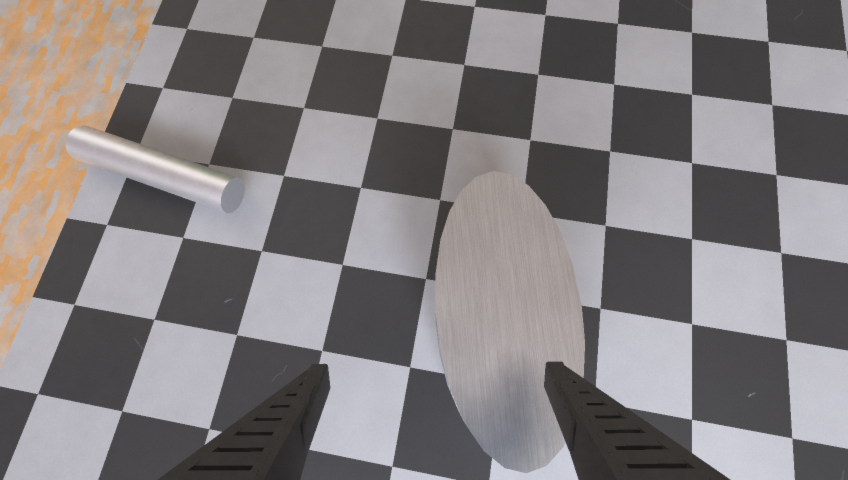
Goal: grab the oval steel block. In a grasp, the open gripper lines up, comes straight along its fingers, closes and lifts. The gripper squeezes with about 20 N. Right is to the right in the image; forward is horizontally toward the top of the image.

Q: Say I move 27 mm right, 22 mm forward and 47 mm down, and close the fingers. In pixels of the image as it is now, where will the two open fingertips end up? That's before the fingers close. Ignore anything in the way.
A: (425, 318) and (579, 316)

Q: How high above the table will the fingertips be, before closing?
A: 23 mm

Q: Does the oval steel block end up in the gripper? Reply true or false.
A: true

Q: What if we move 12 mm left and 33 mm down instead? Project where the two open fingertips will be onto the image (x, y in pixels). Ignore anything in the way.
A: (318, 374) and (490, 373)

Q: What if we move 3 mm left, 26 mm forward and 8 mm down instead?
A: (330, 292) and (521, 290)

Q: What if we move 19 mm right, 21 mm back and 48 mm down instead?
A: (403, 431) and (567, 430)

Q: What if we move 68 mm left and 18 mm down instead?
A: (142, 375) and (326, 373)
